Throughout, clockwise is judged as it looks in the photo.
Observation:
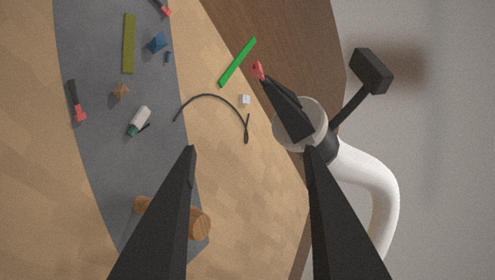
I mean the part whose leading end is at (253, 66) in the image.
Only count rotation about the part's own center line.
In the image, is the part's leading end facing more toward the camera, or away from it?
toward
